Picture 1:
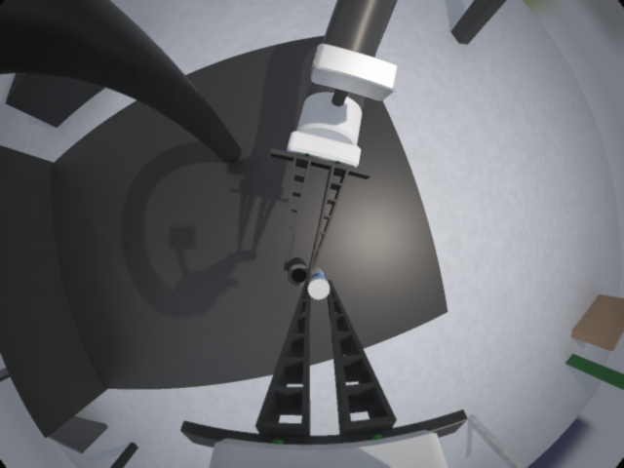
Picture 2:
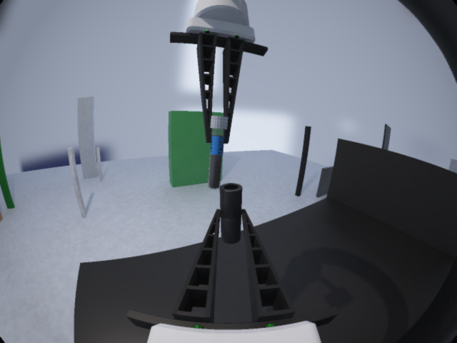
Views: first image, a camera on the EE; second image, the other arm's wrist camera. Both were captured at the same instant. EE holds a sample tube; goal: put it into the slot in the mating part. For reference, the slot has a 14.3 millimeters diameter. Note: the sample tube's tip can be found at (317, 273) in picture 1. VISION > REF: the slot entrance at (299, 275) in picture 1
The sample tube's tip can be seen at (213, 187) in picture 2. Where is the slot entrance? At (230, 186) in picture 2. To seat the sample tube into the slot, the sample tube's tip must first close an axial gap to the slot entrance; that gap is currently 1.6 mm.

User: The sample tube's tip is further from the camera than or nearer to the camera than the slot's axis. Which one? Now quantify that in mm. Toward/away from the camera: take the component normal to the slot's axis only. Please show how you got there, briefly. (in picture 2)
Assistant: Tip at (213, 187), slot at (230, 186)
Gap along the axis ≈ 1.6 mm
Pushed straight in, it lands at (214, 189)
Its miss has a component of 2.0 px nearer to the camera
Scale that way ≈ 0.39 px/mm
Offset = 2.0 / 0.39 = 5.1 mm
Answer: Nearer, 5.1 mm
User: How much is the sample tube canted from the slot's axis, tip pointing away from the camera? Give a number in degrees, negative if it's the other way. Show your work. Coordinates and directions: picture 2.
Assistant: If it were straight, the sample tube would be seen about 68° from end-on
It's seen about 69° from end-on
Its tail end leans 69 - 68 = 1° further from the camera, so its tip points nearer to the camera
Answer: -1
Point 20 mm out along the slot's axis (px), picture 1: (300, 279)
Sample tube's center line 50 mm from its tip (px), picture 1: (318, 284)
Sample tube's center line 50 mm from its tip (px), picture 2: (218, 134)
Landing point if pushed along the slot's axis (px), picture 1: (316, 273)
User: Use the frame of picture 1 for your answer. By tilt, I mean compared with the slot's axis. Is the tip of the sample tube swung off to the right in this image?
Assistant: Yes.
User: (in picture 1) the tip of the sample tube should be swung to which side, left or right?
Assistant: left
